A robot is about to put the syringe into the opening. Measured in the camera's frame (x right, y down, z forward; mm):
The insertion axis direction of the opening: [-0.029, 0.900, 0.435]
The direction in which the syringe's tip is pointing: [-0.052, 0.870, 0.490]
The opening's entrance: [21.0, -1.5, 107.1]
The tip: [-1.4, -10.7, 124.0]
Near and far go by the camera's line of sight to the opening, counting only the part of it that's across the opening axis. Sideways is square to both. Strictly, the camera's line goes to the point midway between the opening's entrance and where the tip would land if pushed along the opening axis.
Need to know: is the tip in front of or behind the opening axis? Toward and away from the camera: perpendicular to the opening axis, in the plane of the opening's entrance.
Behind
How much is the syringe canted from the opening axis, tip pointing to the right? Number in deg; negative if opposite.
-2
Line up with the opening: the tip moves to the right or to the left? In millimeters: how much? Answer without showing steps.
24.3 mm right
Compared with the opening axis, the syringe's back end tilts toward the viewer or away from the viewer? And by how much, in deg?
3° toward
